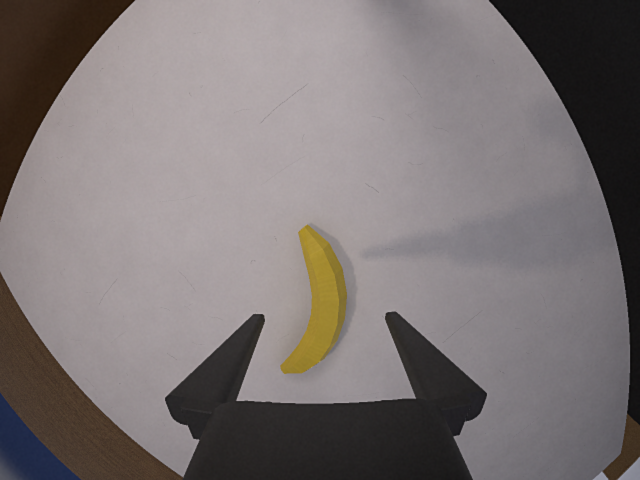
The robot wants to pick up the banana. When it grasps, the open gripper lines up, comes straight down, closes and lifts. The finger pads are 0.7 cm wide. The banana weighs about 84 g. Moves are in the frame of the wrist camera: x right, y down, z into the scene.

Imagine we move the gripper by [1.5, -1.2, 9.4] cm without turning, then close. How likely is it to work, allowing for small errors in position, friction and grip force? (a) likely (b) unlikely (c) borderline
c

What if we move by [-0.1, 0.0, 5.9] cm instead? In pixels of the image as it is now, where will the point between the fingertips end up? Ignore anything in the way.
[322, 298]

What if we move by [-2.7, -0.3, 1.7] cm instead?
[281, 306]
